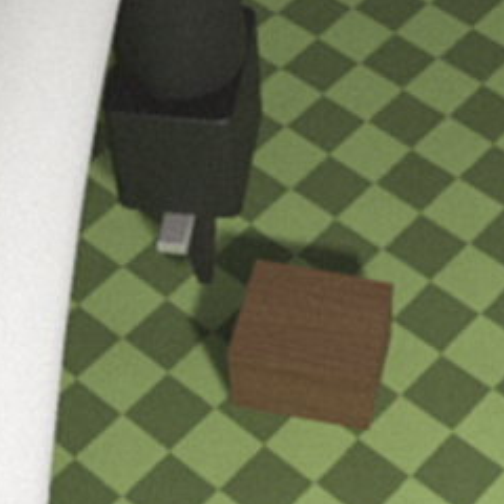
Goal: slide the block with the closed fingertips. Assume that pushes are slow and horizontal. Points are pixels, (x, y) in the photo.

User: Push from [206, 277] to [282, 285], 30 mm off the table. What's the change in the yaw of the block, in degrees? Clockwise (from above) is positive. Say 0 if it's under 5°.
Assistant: 13
